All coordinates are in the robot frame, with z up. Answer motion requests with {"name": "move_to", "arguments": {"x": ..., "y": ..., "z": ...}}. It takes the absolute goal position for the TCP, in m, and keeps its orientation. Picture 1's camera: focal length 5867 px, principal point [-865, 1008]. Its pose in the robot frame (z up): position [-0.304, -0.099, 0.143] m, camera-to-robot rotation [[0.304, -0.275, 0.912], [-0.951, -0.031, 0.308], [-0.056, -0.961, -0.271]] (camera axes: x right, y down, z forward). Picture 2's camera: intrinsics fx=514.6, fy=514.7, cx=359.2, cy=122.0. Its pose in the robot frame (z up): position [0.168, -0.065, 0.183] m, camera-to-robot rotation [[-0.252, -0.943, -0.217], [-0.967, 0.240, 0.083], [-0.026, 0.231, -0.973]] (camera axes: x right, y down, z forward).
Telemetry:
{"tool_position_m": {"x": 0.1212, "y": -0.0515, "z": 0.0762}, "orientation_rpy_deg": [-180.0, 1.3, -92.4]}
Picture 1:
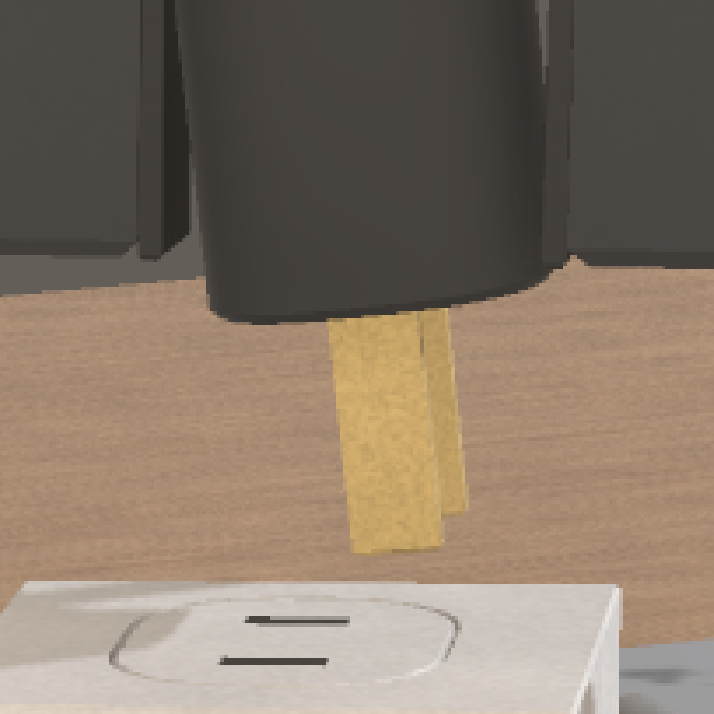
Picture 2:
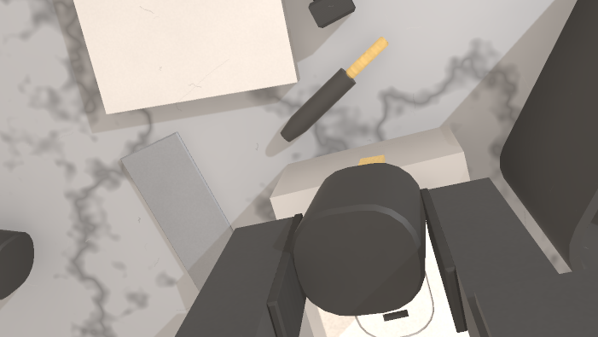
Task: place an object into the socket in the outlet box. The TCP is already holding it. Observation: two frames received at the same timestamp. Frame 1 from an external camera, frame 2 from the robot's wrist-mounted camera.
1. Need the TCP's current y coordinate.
-0.0515 m
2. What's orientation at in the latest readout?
[-180.0, 1.3, -92.4]
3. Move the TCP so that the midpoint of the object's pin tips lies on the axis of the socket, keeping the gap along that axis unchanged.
{"name": "move_to", "arguments": {"x": 0.0877, "y": -0.0466, "z": 0.0762}}
